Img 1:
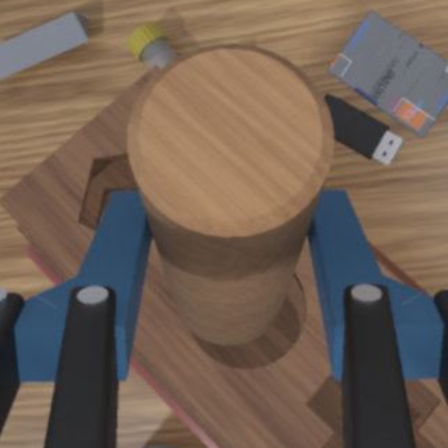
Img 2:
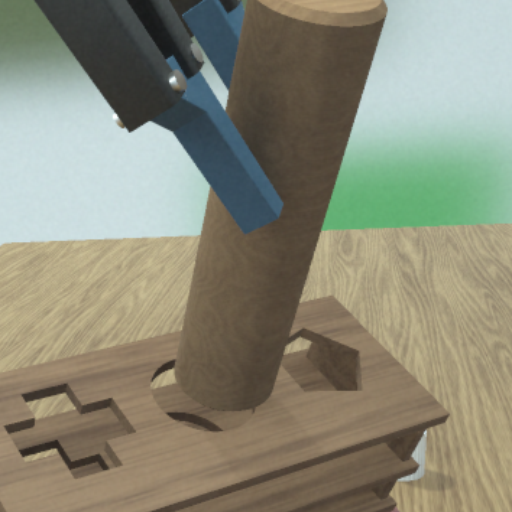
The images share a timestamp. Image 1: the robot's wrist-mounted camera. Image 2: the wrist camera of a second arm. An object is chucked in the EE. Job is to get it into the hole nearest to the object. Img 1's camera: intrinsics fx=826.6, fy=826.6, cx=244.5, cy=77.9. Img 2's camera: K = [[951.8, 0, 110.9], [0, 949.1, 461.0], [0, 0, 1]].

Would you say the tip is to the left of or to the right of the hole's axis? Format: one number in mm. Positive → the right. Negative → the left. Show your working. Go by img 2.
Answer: Tip at (222, 381), hole at (203, 393)
Gap along the axis ≈ 2.9 mm
Pushed straight in, it lands at (220, 388)
Its miss has a component of 14.4 px to the right
Scale that way ≈ 3.22 px/mm
Offset = 14.4 / 3.22 = 4.5 mm
Final answer: +4.5

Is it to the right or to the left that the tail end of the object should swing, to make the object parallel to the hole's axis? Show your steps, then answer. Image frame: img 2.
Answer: Tip at (222, 381)
50 mm back along its center line: (256, 244)
If it were straight, that would be at (267, 247)
The difference has a component of 10.8 px to the left
At about 3.68 px/mm, that's 10.8 / 3.68 = 2.9 mm
Its tail end leans asin(2.9 / 50) = 3° that way, so its tip points to the right
Final answer: Right

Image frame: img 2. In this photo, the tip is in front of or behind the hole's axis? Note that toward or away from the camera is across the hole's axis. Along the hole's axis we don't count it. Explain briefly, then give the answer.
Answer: Img 2: tip at (222, 381), hole at (203, 393)
Img 1: tip at (228, 287), hole at (246, 306)
Let g be the gap along the axis, d the offset away from img 2's camera, and s the offset to the right in img 2
s ≈ 4.5 mm
In img 2 it looks 5.2 mm out along the axis: 0.75 g + 0.66 d - 0.01 s = 5.2
In img 1 it looks -5.1 mm across the axis (right is positive): -0.99 d - 0.1 s = -5.1
Solving: g = 2.9 mm, d = 4.7 mm
Final answer: Behind
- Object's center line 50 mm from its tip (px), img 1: (229, 242)
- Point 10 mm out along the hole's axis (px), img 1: (246, 297)
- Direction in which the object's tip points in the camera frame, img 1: [-0.02, 0.43, 0.90]
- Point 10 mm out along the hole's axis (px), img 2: (211, 369)
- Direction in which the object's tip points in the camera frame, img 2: [-0.10, 0.69, 0.72]
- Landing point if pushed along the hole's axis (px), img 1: (228, 290)

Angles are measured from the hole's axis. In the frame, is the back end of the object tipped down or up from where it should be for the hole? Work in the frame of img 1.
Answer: down

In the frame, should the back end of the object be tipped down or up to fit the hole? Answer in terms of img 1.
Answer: up
